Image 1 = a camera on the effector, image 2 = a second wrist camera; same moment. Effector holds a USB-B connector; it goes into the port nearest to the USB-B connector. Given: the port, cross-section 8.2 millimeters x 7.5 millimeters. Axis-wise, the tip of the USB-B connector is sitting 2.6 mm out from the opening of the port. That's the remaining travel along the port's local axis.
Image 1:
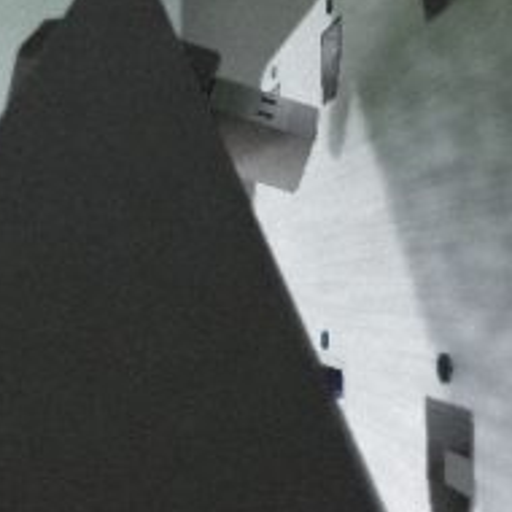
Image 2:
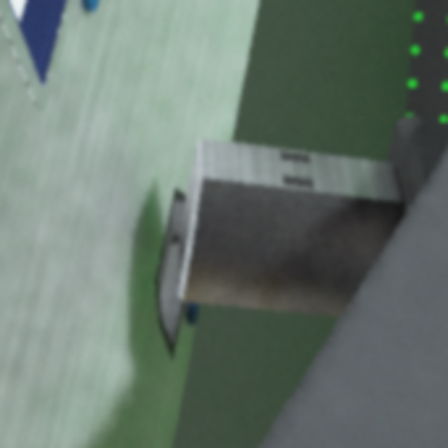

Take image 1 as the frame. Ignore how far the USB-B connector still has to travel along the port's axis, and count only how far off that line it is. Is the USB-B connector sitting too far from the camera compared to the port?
No

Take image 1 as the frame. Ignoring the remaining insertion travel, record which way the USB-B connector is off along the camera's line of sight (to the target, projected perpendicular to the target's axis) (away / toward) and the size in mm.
Toward, 3.8 mm

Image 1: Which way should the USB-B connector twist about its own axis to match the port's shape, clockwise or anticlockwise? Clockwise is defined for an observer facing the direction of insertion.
Anticlockwise

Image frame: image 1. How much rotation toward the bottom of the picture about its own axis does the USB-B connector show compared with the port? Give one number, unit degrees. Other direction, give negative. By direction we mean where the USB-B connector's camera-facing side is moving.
36

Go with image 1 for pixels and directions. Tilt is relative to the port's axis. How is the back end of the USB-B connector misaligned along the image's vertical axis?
Tilted up

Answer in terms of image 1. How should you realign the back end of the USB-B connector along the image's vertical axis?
Tilt it down

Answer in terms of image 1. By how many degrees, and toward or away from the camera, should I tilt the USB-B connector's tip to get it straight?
7 degrees, away from the camera.

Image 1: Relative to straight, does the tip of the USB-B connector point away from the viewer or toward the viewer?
toward
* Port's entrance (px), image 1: (330, 62)
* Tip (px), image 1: (308, 153)
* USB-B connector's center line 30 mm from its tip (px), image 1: (42, 70)
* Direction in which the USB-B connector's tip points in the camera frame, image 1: [0.95, 0.29, -0.06]
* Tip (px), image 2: (187, 213)
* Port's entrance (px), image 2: (175, 265)
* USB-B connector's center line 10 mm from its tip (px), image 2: (357, 232)
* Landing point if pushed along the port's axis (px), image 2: (142, 210)
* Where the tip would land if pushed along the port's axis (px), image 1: (332, 154)

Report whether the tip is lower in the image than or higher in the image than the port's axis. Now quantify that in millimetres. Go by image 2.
Higher, 3.2 mm

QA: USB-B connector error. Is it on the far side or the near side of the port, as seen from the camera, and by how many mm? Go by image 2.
Near side, 10.2 mm

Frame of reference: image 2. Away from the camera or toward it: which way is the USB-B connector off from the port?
toward
